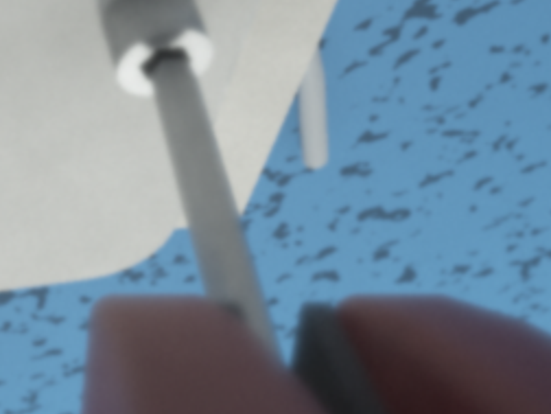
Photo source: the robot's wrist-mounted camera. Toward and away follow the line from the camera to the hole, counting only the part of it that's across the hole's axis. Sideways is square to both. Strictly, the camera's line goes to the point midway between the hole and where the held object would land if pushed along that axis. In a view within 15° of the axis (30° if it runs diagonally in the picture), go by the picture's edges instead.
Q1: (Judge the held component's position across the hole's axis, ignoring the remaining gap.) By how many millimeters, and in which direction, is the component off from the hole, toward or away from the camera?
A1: 1 mm toward the camera
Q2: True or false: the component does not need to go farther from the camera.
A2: False
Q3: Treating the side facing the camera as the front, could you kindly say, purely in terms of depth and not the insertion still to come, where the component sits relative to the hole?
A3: In front of it
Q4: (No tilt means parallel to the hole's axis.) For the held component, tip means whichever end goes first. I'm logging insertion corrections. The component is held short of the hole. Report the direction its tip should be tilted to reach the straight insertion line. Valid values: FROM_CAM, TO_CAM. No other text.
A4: TO_CAM
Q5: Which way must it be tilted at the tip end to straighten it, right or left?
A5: left
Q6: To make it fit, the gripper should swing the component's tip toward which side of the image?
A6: Left
